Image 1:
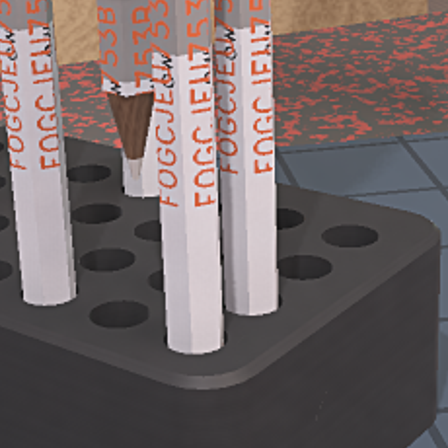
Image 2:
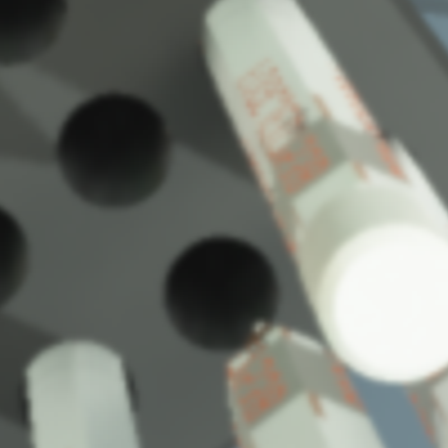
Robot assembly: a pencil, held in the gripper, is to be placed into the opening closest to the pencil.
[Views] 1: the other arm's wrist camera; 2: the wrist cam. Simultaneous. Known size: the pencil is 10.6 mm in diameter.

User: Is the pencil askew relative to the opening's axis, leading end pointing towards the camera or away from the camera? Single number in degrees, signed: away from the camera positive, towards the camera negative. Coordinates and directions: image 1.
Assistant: 0
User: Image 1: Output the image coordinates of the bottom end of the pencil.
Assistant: (136, 178)
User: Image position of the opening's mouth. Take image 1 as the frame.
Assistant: (119, 314)
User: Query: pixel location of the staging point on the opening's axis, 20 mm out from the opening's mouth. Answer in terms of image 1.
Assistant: (112, 214)
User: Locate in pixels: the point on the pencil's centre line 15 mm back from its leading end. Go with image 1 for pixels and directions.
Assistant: (131, 98)
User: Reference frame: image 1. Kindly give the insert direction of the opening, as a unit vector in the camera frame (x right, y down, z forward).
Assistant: [0.08, 0.92, 0.38]
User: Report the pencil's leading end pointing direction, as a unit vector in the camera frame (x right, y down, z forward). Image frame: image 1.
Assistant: [0.07, 0.92, 0.38]
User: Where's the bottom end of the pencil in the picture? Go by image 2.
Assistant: (261, 329)
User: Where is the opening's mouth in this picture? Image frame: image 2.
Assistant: (221, 293)
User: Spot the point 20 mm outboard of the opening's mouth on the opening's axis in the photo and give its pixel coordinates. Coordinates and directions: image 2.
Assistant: (242, 356)
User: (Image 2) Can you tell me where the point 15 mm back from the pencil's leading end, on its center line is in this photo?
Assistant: (282, 381)
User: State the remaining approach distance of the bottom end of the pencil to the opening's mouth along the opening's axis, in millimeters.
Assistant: 26.6 mm
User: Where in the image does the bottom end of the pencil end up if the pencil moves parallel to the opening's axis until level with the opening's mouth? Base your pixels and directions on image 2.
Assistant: (231, 248)
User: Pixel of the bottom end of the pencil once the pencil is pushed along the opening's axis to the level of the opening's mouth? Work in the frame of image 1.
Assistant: (144, 312)
